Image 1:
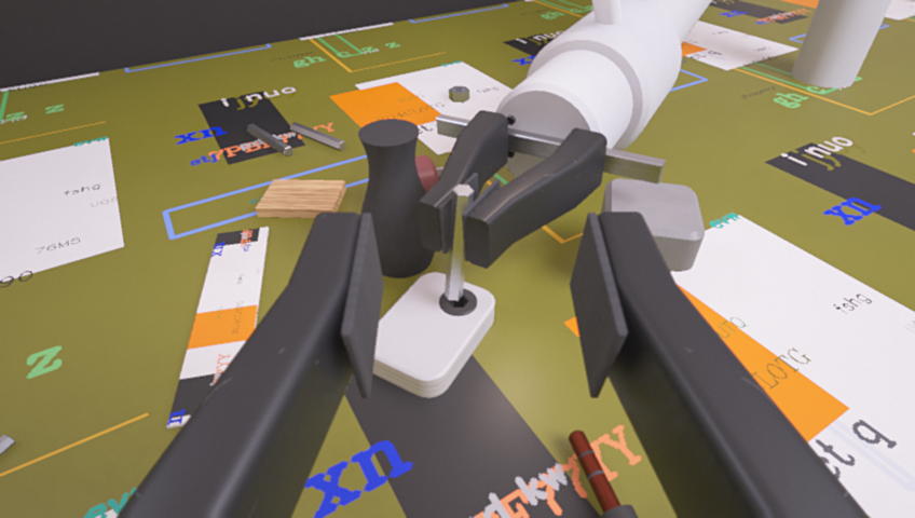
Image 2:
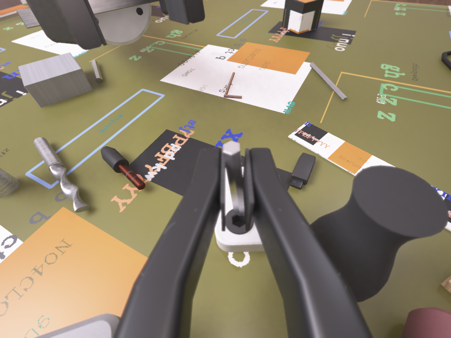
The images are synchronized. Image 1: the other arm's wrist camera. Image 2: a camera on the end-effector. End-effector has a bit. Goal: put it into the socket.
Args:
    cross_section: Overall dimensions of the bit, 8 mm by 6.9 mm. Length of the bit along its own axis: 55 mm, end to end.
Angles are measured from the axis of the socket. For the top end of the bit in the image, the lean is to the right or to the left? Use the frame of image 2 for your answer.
left

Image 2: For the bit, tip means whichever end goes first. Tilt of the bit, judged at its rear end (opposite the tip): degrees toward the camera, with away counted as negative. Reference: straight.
3°

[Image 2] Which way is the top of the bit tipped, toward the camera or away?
toward

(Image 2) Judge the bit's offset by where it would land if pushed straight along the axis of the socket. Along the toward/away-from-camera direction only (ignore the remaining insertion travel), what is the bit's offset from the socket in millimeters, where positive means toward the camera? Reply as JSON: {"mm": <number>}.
{"mm": -3.3}

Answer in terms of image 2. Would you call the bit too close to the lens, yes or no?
No

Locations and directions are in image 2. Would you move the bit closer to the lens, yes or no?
Yes
